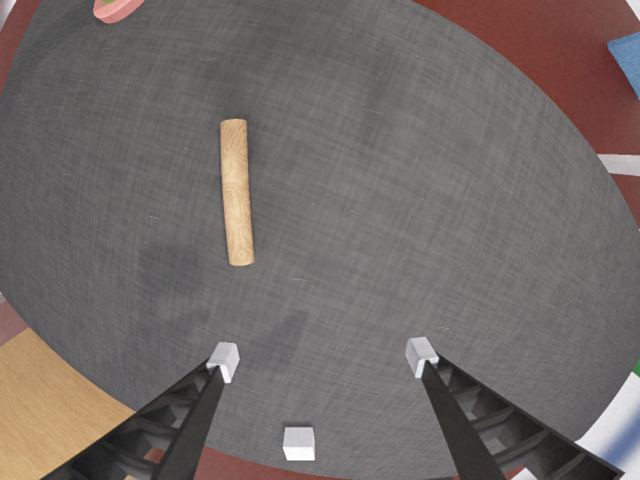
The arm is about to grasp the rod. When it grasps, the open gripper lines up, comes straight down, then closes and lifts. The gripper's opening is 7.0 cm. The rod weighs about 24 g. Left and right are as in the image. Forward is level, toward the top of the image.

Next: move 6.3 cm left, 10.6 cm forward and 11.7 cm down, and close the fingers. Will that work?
Yes
